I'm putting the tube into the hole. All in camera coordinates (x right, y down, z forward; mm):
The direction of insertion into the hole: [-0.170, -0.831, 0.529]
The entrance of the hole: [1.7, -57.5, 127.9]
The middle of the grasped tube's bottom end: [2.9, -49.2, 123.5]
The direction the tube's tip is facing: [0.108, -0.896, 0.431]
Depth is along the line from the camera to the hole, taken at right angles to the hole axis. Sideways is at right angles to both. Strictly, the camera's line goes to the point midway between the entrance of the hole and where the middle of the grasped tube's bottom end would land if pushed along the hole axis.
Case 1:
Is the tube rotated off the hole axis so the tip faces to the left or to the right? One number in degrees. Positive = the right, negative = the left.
17.2
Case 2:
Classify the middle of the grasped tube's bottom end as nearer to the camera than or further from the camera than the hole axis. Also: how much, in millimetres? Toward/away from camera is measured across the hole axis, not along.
1 mm further
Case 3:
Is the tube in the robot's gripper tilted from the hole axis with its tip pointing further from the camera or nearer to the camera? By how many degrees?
2.4° nearer
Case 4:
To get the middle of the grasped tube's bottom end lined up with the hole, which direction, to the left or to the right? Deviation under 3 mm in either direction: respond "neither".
neither
